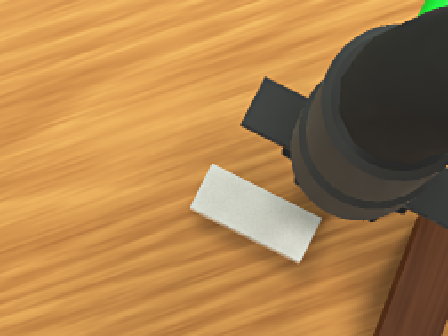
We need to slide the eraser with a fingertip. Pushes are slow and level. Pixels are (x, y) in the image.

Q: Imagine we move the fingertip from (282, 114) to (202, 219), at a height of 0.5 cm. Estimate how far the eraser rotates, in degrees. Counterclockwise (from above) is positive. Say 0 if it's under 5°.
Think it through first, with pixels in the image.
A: In the image, it goes mostly down.
The center of mass is at (255, 213).
The push's line passes left of the center of mass.
Pushing down, left of the center of mass, turns it counterclockwise.
Answer: 53
